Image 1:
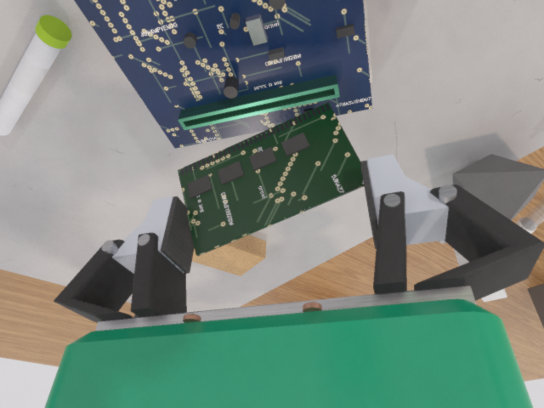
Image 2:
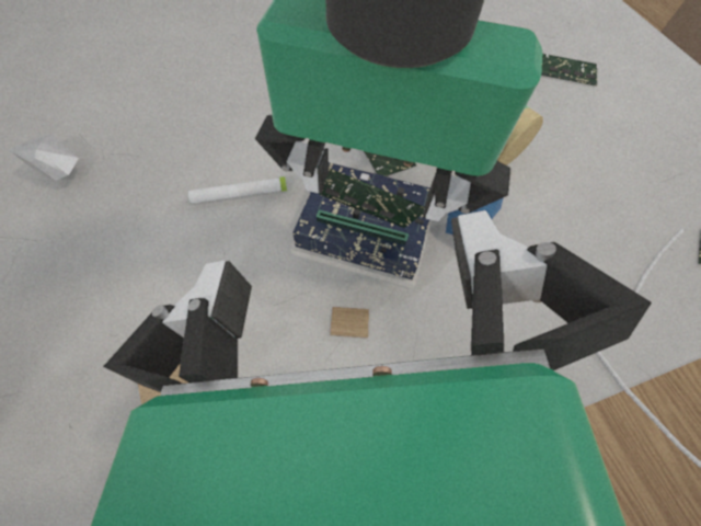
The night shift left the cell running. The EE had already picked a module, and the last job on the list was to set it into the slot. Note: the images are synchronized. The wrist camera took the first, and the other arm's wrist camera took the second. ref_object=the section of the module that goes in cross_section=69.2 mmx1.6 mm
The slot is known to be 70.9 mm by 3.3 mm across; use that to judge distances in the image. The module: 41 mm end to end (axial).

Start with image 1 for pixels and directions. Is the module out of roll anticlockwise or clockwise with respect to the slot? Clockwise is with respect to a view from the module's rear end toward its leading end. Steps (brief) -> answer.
Across its leading end, its midline runs from [181, 169] to [325, 104]
Matched to the slot, that would run from [180, 168] to [325, 105]
So it's rolled about 2° anticlockwise
So: anticlockwise
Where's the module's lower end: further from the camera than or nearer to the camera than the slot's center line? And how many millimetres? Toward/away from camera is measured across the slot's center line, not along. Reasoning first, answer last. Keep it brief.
Image 1: leading end at [251, 137], slot at [255, 108]
Image 2: leading end at [362, 211], slot at [361, 225]
Let g be the gap along the axis, d the offset away from image 1's camera, and s the offset to the right in image 1
s ≈ -0.7 mm
In image 1 it looks 11.8 mm out along the axis: 0.62 g + 0.78 d = 11.8
In image 2 it looks 10.5 mm out along the axis: 0.55 g - 0.7 d - 0.45 s = 10.5
Solving: g = 18.8 mm, d = 0.2 mm
So: 0.2 mm further
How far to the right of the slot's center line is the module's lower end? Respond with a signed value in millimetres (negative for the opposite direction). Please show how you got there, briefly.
Leading end at [251, 137], slot at [255, 108]
Gap along the axis ≈ 18.7 mm
Pushed straight in, it lands at [254, 109]
Its miss has a component of 1.5 px to the left
Scale that way ≈ 2.23 px/mm
Offset = 1.5 / 2.23 = 0.7 mm
So: -0.7
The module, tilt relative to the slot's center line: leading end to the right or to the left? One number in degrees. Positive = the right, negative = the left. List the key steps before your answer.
Leading end at [251, 137]
30 mm back along its center line: [272, 195]
If it were straight, that would be at [246, 193]
The difference has a component of 26.3 px to the right
At about 2.67 px/mm, that's 26.3 / 2.67 = 9.9 mm
Its rear end leans asin(9.9 / 30) = 19° that way, so its leading end points to the left
So: -19
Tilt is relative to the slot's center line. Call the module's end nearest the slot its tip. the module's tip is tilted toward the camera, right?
yes
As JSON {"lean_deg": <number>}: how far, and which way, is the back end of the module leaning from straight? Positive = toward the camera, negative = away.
{"lean_deg": -4}
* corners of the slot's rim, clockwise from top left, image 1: [182, 121], [334, 88], [335, 94], [185, 126]
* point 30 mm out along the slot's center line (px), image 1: [251, 156]
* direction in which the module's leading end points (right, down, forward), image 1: [-0.29, -0.82, 0.49]
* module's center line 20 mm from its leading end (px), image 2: [370, 201]
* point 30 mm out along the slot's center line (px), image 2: [364, 202]
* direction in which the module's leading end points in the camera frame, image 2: [-0.22, 0.20, 0.95]
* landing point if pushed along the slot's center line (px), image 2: [361, 224]
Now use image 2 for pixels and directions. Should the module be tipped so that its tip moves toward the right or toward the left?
Its tip should move toward the right.
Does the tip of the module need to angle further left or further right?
Further right
